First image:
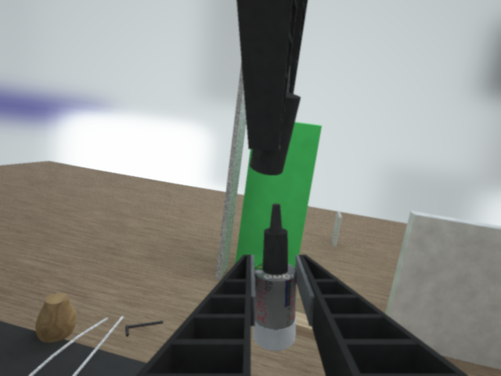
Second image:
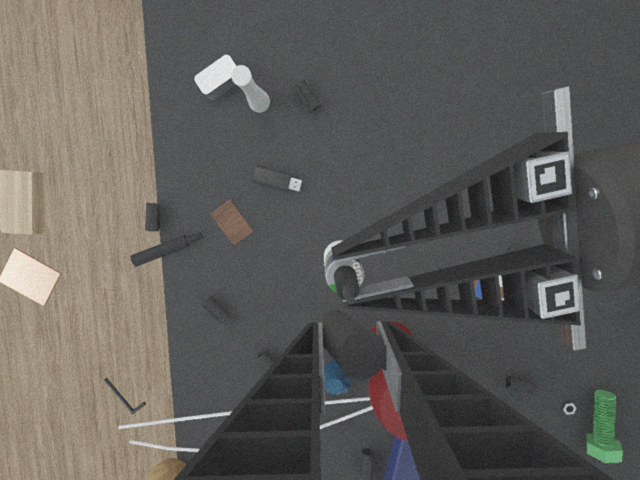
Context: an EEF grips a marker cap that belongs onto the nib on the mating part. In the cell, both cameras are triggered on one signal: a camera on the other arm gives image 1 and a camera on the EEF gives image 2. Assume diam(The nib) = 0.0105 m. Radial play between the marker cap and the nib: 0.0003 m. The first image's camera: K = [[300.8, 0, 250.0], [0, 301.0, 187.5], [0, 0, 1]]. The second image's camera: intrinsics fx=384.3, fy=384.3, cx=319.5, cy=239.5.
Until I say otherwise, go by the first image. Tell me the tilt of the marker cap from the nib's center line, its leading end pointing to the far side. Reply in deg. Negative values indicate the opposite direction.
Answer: 14
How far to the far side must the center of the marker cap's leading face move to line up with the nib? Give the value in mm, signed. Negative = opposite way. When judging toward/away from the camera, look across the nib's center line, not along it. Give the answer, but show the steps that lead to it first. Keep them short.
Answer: The first image: leading end at (266, 168), nib at (276, 204)
The second image: leading end at (334, 329), nib at (350, 300)
Let g be the gap along the axis, d the offset away from the first image's camera, and s the offset to the right in the first image
s ≈ -4.2 mm
In the first image it looks 14.5 mm out along the axis: 0.97 g + 0.24 d = 14.5
In the second image it looks -7.7 mm across the axis (right is positive): -1.0 d + 0.07 s = -7.7
Solving: g = 13.1 mm, d = 7.4 mm
Answer: -7.4
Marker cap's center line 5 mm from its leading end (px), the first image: (268, 157)
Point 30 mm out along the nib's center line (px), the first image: (277, 125)
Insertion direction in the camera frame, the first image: [0.00, 0.98, 0.19]
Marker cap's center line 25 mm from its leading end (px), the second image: (357, 349)
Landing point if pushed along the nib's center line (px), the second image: (333, 313)
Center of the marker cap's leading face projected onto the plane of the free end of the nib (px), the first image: (265, 199)
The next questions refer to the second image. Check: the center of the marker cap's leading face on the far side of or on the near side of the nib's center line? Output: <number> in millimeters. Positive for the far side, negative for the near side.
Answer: 4.1
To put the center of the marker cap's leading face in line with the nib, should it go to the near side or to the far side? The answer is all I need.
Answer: Near side
